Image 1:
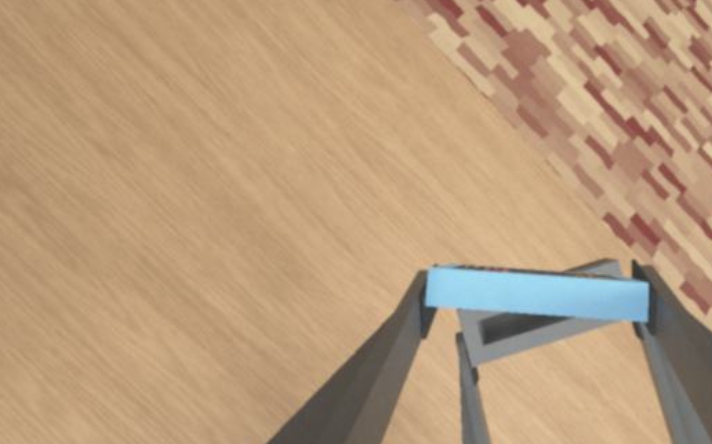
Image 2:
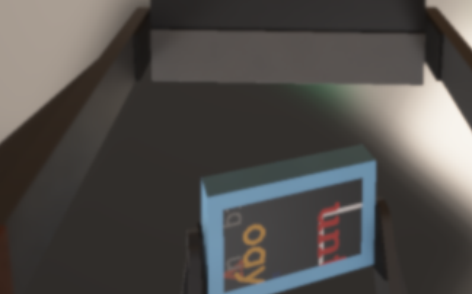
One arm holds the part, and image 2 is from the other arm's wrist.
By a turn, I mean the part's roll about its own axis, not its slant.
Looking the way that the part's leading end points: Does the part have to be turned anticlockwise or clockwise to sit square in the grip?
anticlockwise
